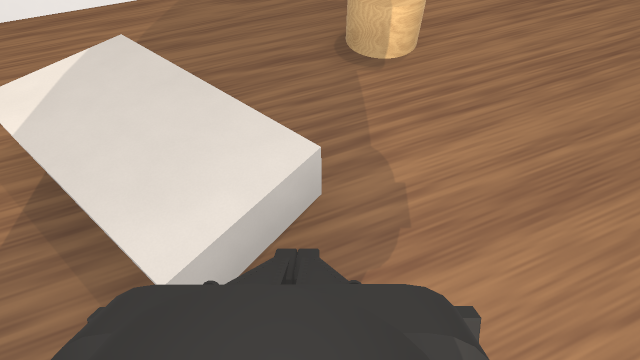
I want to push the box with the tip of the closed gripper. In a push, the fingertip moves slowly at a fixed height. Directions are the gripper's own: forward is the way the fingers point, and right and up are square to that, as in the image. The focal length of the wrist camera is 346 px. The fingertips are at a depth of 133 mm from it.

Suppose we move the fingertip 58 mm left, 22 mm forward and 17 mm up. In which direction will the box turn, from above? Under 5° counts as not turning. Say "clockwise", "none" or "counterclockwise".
clockwise
